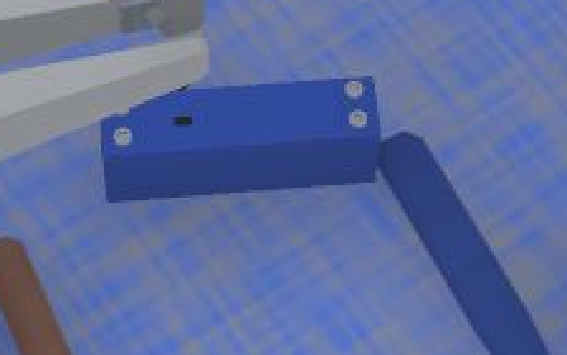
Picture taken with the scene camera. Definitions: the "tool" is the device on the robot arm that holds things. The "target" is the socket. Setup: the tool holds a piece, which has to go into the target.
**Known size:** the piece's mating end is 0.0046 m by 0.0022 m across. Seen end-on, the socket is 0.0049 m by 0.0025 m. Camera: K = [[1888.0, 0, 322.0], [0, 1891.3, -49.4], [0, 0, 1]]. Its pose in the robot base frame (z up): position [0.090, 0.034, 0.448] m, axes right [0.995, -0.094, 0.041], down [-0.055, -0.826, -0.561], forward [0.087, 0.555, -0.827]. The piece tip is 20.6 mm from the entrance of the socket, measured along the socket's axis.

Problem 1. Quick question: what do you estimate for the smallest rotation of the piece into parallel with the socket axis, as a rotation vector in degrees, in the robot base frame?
[-5, 0, 0]
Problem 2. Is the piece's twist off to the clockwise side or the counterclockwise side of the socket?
counterclockwise
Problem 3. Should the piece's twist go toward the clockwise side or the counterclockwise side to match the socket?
clockwise
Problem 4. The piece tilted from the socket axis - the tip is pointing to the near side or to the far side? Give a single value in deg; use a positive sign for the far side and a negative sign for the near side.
4.6
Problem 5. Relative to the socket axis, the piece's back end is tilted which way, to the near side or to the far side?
near side
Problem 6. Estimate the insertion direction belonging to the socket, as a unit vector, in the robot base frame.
[0.00, 0.00, -1.00]
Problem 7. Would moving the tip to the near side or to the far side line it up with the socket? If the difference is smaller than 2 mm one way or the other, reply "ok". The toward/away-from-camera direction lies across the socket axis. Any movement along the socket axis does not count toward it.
ok
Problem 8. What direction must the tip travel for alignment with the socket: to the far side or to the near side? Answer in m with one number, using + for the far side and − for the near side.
0.001
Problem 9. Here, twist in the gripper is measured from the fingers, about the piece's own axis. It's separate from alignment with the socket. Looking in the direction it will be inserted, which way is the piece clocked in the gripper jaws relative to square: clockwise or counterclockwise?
Counterclockwise
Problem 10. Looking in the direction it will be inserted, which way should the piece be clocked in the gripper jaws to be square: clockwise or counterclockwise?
Clockwise
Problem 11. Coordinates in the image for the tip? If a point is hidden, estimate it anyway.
(184, 84)
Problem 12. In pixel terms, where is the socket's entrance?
(182, 121)
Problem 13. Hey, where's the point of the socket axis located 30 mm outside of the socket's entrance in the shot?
(180, 60)
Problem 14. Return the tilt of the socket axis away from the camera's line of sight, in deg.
29.0 degrees
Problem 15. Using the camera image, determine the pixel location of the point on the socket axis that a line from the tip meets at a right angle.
(181, 80)
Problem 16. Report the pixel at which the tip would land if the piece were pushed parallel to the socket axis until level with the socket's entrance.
(186, 125)
